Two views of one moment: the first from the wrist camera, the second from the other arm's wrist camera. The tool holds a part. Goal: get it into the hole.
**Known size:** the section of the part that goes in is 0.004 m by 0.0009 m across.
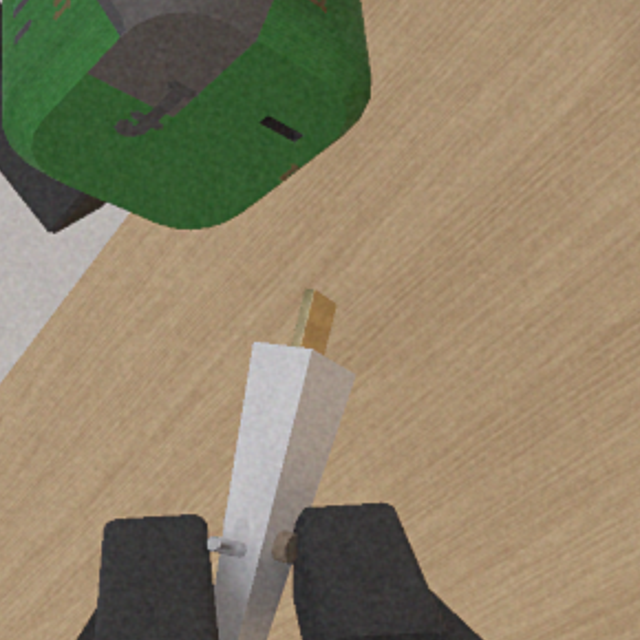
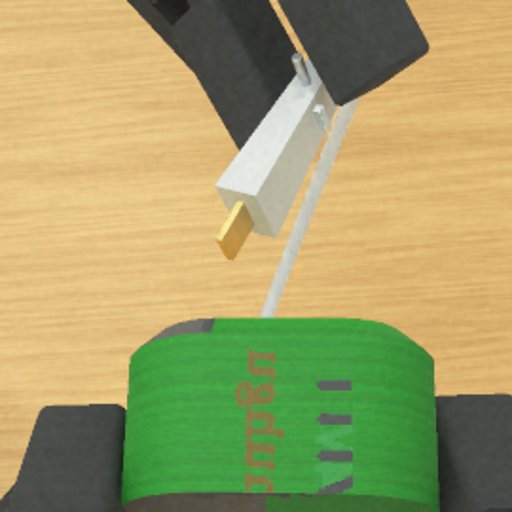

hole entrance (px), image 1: [281, 129]
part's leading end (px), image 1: [321, 296]
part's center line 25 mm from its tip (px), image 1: [245, 600]
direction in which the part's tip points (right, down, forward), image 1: [0.24, -0.97, -0.02]
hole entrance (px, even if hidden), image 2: [229, 386]
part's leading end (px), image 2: [224, 250]
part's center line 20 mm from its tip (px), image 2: [307, 107]
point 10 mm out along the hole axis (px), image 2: [232, 297]
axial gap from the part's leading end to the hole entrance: 16.4 mm
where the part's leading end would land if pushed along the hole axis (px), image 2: [219, 391]
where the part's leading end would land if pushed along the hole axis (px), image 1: [302, 128]
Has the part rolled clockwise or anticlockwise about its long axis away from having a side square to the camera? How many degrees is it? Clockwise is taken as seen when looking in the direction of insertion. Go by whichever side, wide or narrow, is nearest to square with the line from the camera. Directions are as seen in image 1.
anticlockwise, 31 degrees
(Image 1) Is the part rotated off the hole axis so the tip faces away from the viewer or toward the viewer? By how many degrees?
toward, 18 degrees
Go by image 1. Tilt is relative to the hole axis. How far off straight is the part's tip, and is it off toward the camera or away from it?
18°, toward the camera
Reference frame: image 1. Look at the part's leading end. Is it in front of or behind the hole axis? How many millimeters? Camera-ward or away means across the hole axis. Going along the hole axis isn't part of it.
behind, 0.3 mm
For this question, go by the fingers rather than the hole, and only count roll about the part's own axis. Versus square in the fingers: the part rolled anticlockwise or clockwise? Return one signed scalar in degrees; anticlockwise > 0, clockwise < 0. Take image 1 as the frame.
35
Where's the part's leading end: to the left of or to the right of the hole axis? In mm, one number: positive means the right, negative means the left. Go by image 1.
1.8
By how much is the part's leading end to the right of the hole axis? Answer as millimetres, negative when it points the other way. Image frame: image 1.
1.8
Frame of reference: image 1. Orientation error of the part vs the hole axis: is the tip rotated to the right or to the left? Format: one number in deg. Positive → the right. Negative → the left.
20
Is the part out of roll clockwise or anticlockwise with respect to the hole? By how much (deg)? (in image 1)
clockwise, 18 degrees
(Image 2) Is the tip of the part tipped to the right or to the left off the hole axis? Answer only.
left
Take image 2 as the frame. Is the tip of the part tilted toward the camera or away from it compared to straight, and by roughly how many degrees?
Away from the camera, 3°
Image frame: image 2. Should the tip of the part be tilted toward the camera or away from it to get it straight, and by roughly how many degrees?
Toward the camera, 3°
